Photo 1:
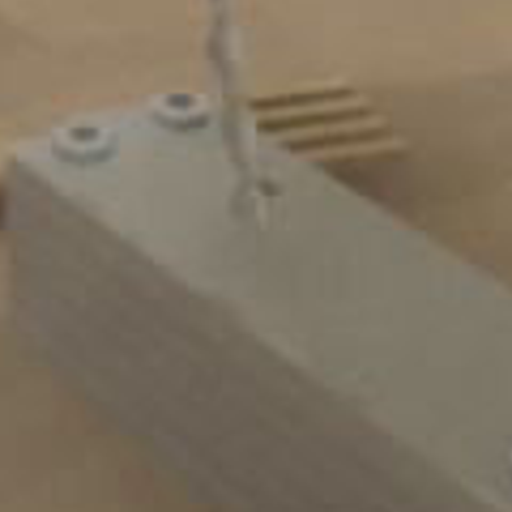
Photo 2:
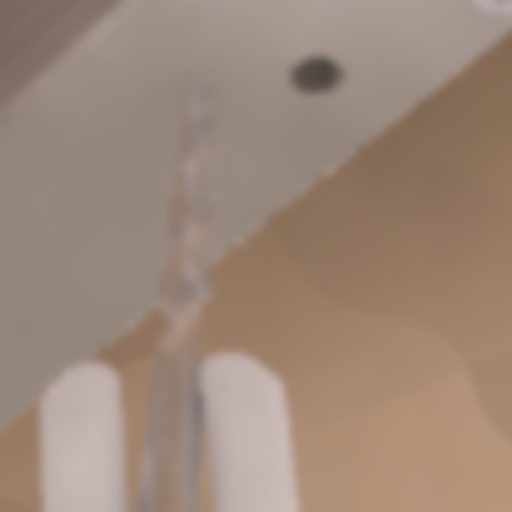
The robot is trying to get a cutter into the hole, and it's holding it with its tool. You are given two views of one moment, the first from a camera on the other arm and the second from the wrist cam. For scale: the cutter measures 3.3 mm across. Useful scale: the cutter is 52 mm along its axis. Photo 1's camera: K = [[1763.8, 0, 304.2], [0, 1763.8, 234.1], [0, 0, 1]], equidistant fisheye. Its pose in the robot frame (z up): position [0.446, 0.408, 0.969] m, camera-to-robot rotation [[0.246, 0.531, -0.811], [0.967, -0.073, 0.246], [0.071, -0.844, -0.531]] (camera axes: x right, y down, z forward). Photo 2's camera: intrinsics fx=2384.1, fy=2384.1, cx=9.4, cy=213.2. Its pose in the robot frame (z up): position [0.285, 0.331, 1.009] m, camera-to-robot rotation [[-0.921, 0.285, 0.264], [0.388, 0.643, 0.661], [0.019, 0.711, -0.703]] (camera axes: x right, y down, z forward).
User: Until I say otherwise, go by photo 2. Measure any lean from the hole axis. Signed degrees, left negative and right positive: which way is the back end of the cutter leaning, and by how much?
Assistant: -6°
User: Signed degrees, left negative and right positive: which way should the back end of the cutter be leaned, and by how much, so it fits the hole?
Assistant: +6°
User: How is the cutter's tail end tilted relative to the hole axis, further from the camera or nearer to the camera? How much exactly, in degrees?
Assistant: 10° nearer
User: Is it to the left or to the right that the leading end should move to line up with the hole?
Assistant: right
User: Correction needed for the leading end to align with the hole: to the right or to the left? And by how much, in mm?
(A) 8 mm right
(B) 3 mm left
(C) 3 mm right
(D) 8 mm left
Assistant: A
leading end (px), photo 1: [248, 215]
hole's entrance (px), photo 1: [258, 188]
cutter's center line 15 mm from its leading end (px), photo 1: [228, 77]
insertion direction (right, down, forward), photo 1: [-0.07, 0.84, 0.53]
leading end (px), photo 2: [201, 102]
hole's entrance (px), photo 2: [315, 78]
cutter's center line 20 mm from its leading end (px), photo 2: [187, 277]
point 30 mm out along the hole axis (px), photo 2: [368, 403]
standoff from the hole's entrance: 2 mm
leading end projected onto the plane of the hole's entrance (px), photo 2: [199, 84]
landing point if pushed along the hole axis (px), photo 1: [247, 233]
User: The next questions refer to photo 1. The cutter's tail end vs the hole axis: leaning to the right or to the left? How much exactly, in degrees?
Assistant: 9° left
